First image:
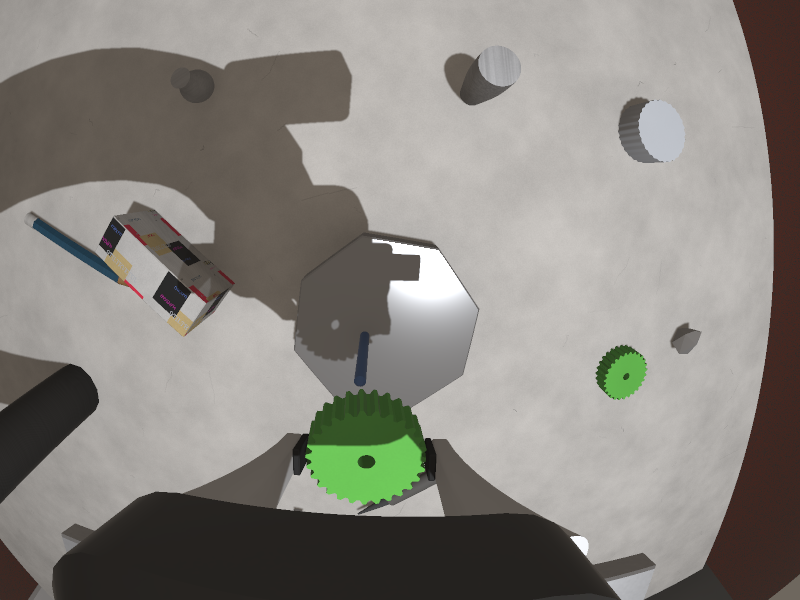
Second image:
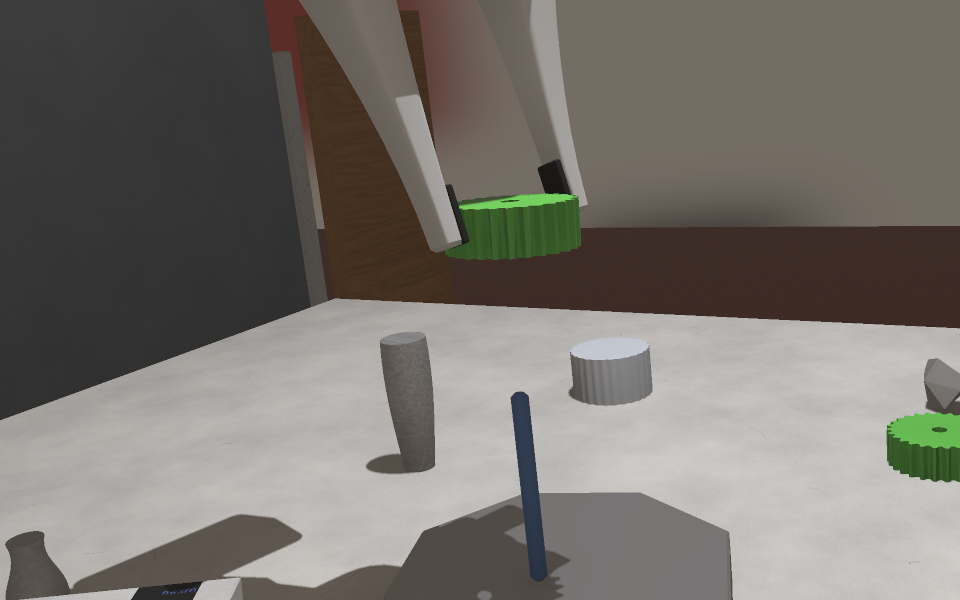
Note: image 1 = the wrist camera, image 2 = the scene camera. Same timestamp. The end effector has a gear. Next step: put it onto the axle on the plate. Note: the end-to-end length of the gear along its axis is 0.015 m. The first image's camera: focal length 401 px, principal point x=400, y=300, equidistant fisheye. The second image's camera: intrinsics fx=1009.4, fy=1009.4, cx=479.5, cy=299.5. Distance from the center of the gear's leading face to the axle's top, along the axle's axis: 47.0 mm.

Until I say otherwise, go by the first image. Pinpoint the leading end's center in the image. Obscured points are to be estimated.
x=365, y=437
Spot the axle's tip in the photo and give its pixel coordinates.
x=359, y=382
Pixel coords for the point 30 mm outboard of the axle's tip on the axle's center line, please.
x=356, y=415
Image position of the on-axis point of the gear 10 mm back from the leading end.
x=366, y=453
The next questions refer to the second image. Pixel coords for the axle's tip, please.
x=519, y=393
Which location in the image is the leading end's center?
x=513, y=248
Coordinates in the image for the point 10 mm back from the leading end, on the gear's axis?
x=510, y=217
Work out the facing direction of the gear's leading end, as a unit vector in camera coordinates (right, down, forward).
[0.07, 0.98, 0.19]
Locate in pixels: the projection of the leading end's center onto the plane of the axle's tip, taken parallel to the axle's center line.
x=528, y=389
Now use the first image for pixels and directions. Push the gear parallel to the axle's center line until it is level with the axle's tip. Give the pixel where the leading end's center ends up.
x=368, y=382
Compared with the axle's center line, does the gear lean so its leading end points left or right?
Left
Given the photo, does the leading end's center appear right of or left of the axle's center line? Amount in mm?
4.2 mm right
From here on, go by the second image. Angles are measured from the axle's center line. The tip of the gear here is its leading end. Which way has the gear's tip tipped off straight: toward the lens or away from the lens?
Toward the lens, by 2°.
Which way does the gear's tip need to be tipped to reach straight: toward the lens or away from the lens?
Away from the lens, by 2°.
